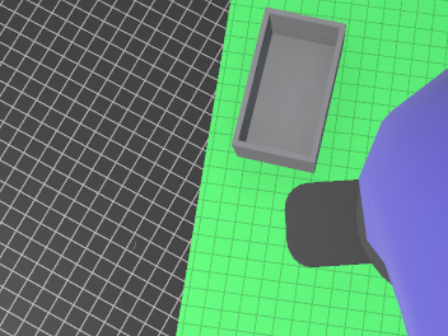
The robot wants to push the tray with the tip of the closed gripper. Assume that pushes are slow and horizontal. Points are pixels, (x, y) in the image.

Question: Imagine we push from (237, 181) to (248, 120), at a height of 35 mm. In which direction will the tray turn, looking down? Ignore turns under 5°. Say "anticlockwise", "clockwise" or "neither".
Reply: clockwise

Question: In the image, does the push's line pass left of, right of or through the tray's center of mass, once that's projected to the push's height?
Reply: Left of it

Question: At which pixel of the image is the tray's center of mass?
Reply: (290, 93)

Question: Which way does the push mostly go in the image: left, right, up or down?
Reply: up
